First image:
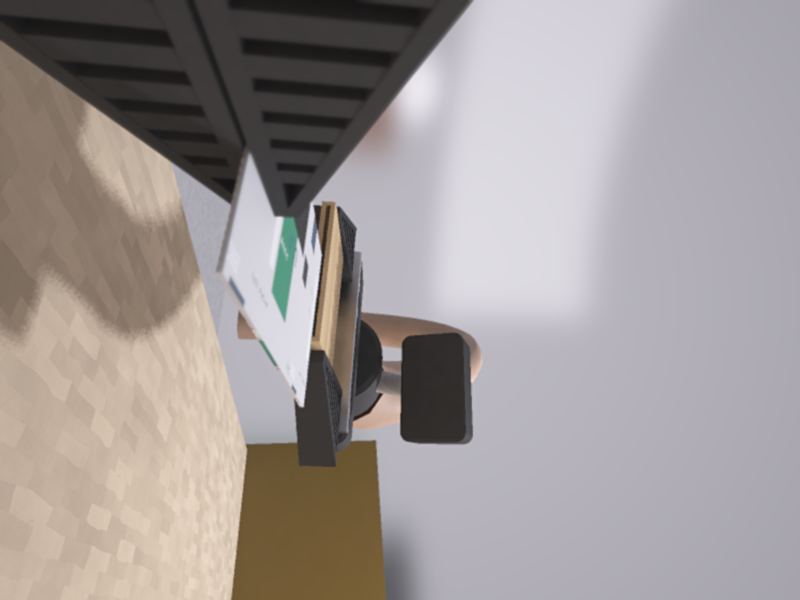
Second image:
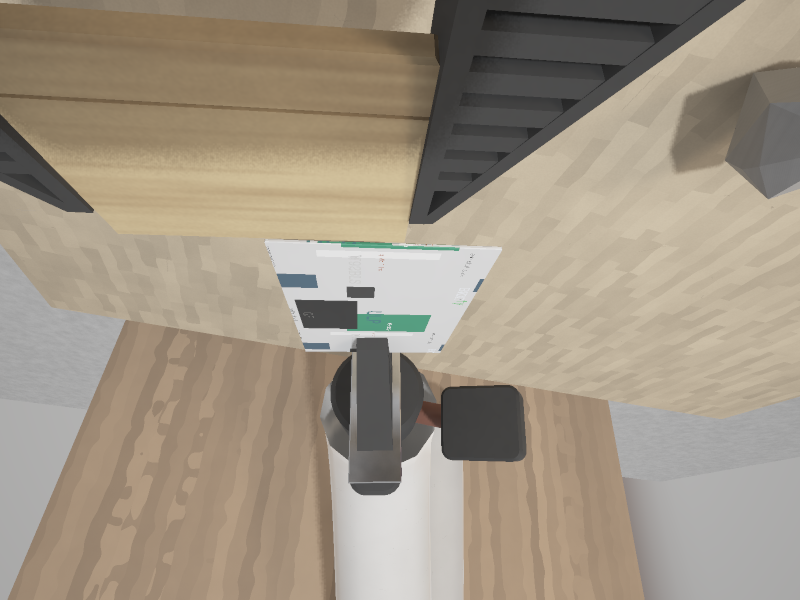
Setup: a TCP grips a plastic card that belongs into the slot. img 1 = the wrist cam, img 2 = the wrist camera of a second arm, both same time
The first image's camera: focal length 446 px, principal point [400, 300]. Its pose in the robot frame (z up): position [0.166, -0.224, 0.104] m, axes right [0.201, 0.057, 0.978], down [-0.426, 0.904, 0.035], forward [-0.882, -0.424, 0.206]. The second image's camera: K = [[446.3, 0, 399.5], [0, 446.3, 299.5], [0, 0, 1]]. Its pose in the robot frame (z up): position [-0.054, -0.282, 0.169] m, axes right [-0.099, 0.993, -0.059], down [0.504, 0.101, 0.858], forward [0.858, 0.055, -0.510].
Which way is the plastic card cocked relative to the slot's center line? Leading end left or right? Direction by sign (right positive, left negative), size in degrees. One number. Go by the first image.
-1
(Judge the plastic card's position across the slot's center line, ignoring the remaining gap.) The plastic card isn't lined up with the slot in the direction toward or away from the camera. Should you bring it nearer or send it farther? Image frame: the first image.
Farther
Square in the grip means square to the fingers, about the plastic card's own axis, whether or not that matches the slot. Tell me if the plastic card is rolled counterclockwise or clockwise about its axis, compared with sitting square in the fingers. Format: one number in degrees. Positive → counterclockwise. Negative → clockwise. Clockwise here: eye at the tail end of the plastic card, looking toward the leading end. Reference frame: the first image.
0
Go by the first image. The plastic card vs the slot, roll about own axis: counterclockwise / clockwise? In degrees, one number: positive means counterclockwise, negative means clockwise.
0
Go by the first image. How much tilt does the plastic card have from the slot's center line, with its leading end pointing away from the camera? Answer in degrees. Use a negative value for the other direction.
1
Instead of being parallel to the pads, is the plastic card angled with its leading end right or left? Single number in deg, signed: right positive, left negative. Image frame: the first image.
1
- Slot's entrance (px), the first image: [321, 266]
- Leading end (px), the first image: [311, 325]
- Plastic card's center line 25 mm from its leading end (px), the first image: [302, 292]
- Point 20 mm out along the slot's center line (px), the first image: [314, 235]
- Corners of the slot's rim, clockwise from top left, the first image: [326, 206], [330, 206], [315, 334], [310, 334]
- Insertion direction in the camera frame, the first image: [-0.05, 0.43, 0.90]
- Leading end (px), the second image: [386, 244]
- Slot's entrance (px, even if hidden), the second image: [266, 227]
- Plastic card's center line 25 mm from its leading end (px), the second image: [380, 289]
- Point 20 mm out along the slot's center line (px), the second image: [281, 268]
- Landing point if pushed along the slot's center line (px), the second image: [387, 232]
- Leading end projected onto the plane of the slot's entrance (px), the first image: [313, 331]
